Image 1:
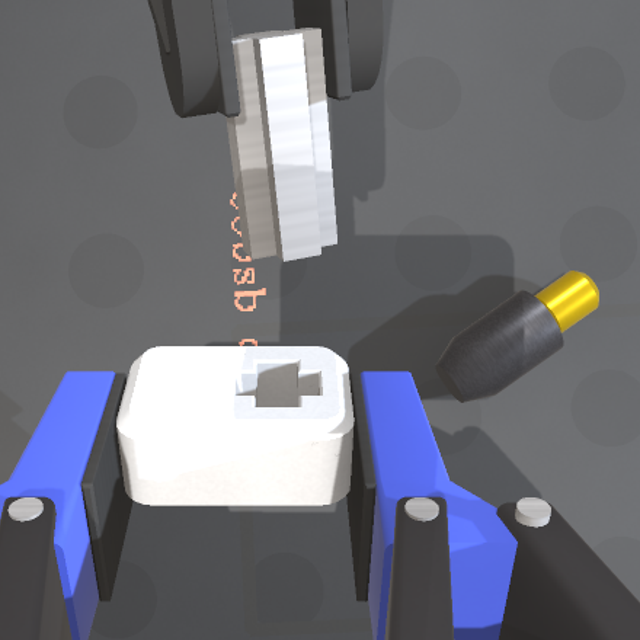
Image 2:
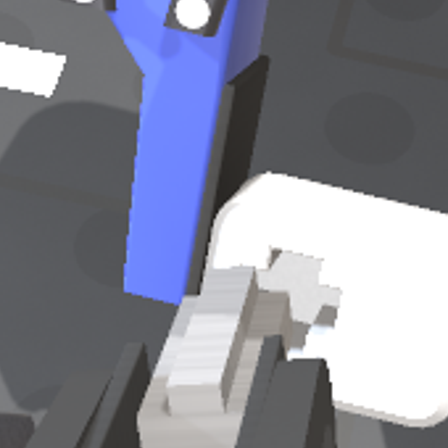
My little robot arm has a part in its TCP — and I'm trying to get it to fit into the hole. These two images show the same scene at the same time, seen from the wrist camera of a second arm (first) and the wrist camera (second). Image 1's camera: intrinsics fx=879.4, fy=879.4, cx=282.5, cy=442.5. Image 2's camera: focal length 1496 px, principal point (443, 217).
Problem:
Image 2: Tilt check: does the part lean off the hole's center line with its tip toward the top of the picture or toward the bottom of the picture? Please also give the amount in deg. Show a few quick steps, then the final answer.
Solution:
Tip at (238, 314)
20 mm back along its center line: (213, 397)
If it were straight, that would be at (198, 372)
The difference has a component of 25.4 px toward the bottom of the picture
At about 8.55 px/mm, that's 25.4 / 8.55 = 3.0 mm
Its tail end leans asin(3.0 / 20) = 9° that way, so its tip points toward the top of the picture
So: Up, 9°
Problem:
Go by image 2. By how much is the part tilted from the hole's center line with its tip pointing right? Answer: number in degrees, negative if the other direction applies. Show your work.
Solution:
Tip at (238, 314)
20 mm back along its center line: (213, 397)
If it were straight, that would be at (198, 372)
The difference has a component of 13.4 px right
At about 8.95 px/mm, that's 13.4 / 8.95 = 1.5 mm
Its tail end leans asin(1.5 / 20) = 4° that way, so its tip points left
So: -4
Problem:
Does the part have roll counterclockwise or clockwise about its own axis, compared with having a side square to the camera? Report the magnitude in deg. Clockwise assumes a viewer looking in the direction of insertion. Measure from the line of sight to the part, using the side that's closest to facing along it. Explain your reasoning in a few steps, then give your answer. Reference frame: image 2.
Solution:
Across its tip, its midline runs from (186, 316) to (291, 311)
Square to the camera, that would run from (187, 299) to (289, 328)
So it's rolled about 22° counterclockwise
So: Counterclockwise, 22°
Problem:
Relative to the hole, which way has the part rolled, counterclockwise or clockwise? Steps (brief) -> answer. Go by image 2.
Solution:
Across its tip, its midline runs from (186, 316) to (291, 311)
Matched to the hole, that would run from (186, 303) to (290, 324)
So it's rolled about 16° counterclockwise
So: Counterclockwise
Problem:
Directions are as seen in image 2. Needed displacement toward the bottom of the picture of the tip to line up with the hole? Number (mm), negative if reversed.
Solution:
7.8
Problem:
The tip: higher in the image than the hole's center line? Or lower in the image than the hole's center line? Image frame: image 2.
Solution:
Higher
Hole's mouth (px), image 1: (276, 382)
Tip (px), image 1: (290, 246)
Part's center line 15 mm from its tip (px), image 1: (279, 140)
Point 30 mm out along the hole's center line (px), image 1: (276, 214)
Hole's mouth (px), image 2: (287, 303)
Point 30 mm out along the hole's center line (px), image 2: (240, 379)
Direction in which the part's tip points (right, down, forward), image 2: [0.01, -0.40, 0.92]
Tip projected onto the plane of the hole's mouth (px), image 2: (282, 250)
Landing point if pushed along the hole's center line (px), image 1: (289, 406)
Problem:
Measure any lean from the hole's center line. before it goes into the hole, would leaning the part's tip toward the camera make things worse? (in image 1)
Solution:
yes
